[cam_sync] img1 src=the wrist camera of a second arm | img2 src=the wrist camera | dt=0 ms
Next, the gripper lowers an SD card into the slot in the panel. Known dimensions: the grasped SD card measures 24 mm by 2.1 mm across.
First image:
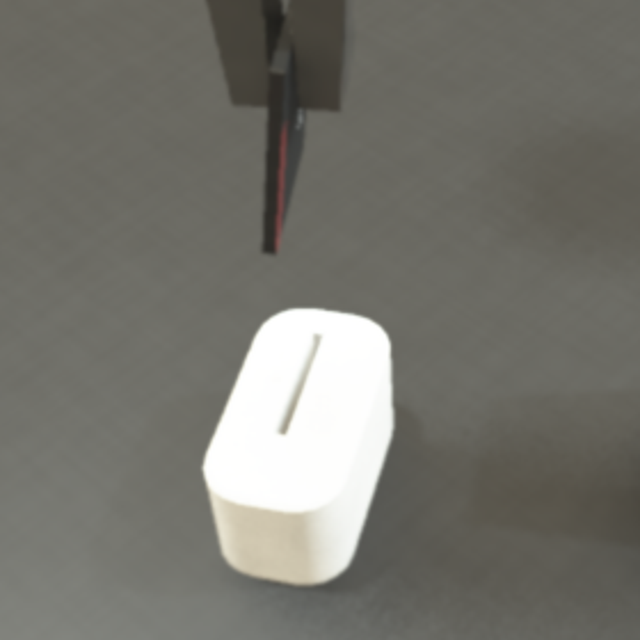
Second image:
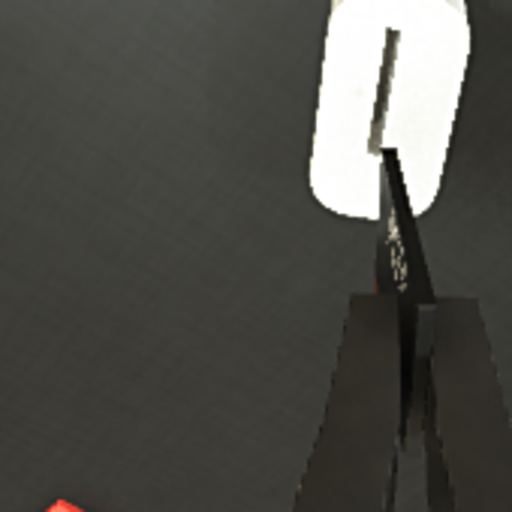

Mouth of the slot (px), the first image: (299, 382)
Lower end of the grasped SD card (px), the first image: (283, 199)
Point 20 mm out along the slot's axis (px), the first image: (289, 297)
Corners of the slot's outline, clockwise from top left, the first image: (311, 330), (326, 333), (286, 437), (271, 434)
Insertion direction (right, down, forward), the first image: [0.03, 0.61, 0.79]
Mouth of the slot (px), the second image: (382, 94)
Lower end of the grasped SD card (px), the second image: (384, 222)
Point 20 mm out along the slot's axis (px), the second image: (380, 153)
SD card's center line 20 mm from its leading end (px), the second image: (404, 317)
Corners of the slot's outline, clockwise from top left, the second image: (386, 26), (402, 29), (379, 156), (365, 154)
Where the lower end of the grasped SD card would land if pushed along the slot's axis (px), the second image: (387, 92)
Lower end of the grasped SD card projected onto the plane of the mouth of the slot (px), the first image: (304, 380)
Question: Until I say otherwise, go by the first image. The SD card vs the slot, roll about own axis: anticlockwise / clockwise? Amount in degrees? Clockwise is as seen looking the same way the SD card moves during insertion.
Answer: 6° anticlockwise
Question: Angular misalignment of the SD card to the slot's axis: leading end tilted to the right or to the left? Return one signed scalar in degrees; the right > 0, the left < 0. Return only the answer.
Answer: -7
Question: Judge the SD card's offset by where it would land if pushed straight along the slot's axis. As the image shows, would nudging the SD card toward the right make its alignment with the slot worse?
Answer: Yes
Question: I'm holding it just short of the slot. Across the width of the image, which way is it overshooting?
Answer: To the right.
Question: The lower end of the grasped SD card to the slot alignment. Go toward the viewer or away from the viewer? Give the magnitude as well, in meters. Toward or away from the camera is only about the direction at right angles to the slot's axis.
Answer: 0.000 m
